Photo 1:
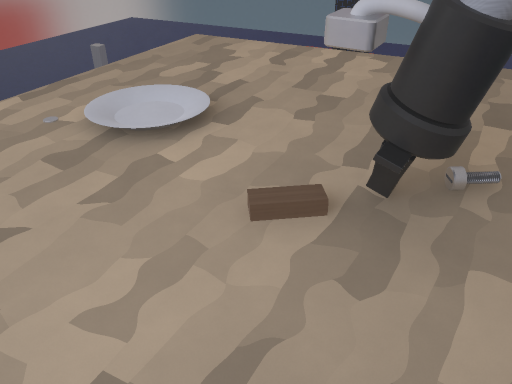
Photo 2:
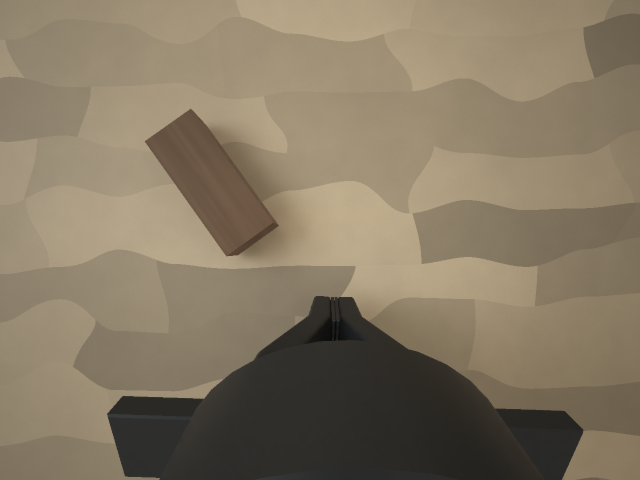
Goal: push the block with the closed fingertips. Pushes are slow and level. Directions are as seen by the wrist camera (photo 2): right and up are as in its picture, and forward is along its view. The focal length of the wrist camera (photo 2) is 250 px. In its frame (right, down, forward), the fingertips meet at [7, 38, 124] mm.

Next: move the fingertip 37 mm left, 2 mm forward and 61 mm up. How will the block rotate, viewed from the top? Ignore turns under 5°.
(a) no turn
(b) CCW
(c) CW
b

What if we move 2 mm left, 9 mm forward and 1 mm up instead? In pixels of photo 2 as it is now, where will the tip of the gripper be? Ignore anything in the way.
[328, 310]

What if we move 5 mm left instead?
[324, 317]
